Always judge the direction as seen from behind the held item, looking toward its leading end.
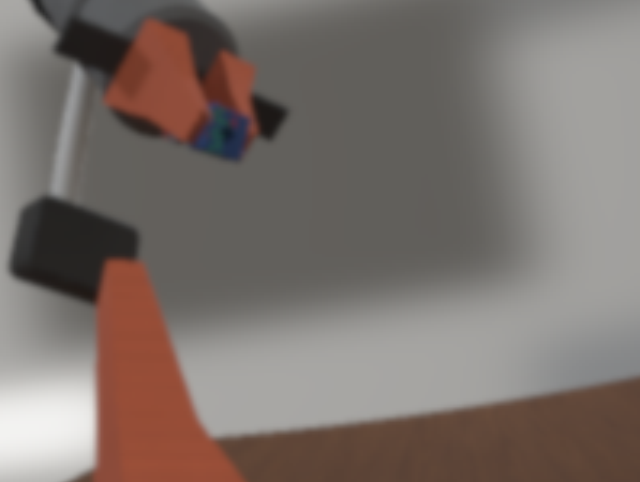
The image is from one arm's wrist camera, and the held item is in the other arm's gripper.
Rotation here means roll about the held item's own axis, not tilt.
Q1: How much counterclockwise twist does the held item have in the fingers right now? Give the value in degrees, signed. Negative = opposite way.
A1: -2
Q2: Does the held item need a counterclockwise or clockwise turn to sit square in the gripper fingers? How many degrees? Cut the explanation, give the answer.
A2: counterclockwise, 2 deg
